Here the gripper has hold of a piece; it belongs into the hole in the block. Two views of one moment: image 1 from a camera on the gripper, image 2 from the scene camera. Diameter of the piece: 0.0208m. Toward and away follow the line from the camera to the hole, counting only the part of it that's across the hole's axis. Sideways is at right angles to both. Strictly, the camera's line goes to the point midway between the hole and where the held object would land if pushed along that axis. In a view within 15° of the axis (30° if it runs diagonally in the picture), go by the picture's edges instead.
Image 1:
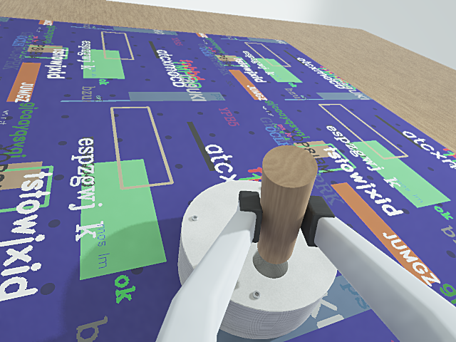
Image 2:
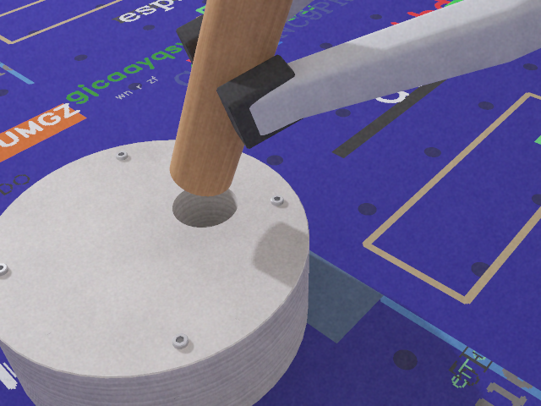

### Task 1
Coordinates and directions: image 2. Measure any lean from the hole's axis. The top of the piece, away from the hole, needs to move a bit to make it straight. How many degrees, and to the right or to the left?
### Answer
16° to the left
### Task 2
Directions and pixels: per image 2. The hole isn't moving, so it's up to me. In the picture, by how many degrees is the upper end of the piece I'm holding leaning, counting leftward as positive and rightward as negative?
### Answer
-16°
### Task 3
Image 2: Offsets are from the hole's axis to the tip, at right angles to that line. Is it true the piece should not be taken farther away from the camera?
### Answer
No
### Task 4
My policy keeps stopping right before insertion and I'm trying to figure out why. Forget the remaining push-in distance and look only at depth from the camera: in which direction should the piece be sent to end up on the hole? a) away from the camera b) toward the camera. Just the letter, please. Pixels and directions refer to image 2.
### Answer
a
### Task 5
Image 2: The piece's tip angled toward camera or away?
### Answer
away
